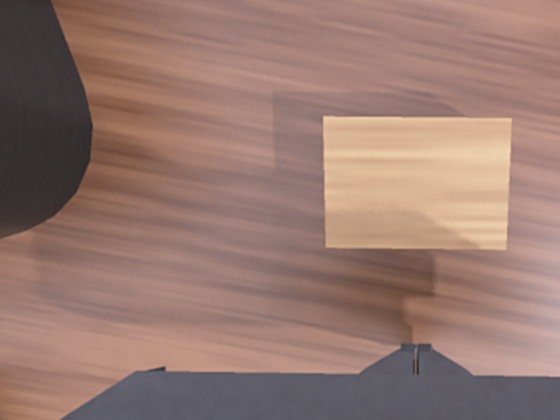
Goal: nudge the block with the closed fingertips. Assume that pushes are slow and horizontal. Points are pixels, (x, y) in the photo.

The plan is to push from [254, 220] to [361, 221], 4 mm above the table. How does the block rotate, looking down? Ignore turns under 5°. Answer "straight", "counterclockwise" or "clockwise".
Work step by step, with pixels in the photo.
In the photo, it goes mostly right.
The center of mass is at [416, 185].
The push's line passes below the center of mass.
Pushing right, below the center of mass, turns it counterclockwise.
Answer: counterclockwise
